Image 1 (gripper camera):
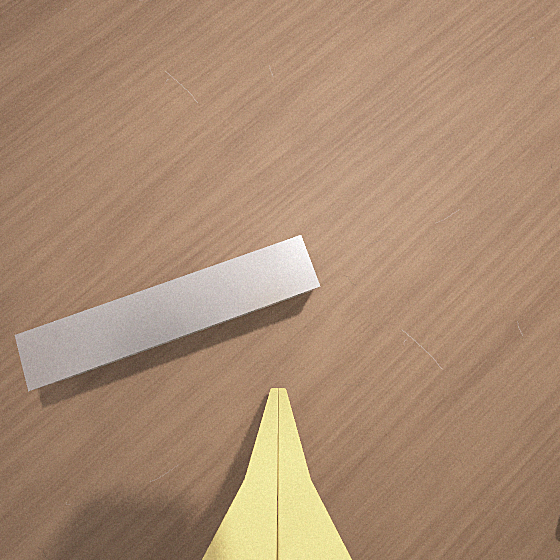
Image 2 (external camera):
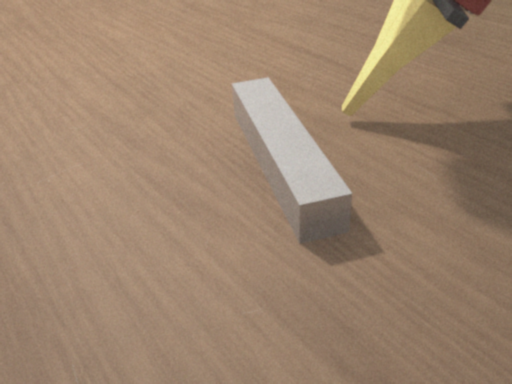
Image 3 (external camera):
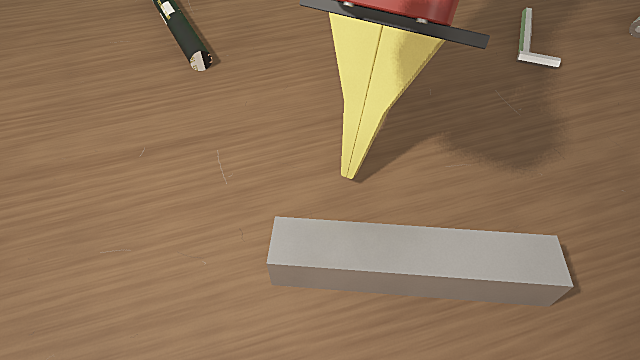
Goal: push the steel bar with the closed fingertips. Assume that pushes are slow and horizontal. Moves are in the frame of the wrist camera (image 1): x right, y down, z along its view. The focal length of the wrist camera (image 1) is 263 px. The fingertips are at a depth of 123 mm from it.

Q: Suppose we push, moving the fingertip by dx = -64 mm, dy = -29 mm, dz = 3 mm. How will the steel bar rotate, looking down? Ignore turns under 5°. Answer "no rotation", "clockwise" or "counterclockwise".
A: clockwise

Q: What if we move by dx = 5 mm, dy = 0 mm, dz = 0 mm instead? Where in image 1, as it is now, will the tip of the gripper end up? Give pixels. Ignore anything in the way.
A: [289, 392]

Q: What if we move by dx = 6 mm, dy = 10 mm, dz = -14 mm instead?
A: [292, 430]
